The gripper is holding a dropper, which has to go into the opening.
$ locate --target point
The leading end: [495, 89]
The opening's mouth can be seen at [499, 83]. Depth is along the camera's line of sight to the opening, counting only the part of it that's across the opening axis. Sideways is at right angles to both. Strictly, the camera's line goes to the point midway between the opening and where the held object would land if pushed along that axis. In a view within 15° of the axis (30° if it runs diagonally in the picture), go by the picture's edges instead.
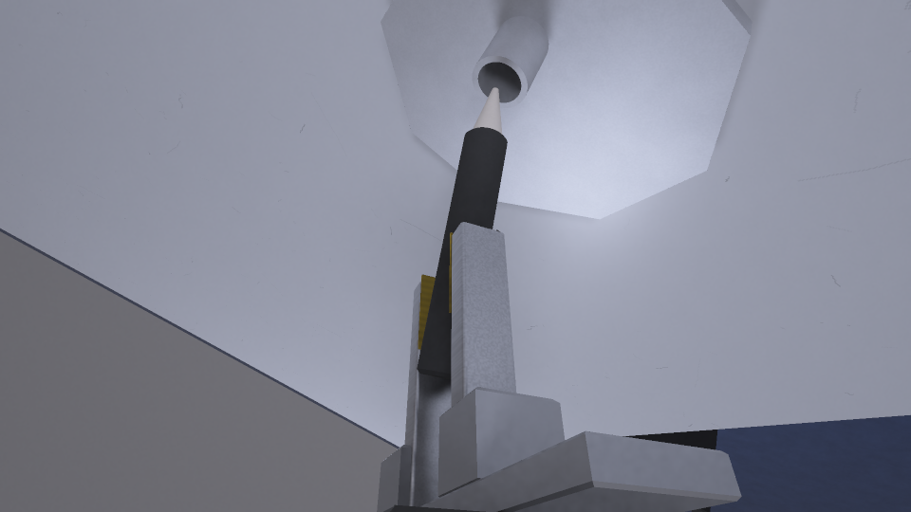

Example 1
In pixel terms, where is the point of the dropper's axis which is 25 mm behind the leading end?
[482, 155]

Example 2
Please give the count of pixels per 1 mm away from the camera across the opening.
2.5

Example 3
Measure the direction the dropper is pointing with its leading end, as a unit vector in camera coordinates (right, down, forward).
[0.18, -0.94, 0.29]

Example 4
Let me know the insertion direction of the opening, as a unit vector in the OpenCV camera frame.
[0.38, -0.76, 0.53]

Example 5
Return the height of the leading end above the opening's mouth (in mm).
3.8

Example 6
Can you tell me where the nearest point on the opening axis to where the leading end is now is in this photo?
[495, 89]

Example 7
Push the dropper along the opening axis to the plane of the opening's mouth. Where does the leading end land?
[499, 83]

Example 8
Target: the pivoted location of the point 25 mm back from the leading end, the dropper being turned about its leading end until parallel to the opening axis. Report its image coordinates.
[468, 137]

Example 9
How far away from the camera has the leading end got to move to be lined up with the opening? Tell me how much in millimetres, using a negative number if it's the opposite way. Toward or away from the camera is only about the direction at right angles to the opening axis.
-0.1

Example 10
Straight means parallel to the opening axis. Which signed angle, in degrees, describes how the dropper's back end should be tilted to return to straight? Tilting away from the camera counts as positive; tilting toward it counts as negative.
-13°

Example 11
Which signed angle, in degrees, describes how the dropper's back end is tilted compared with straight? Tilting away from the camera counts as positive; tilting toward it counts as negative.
+13°

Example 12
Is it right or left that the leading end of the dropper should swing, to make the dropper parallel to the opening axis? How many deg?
16° right

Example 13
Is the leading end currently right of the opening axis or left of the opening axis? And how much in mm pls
0.0 mm
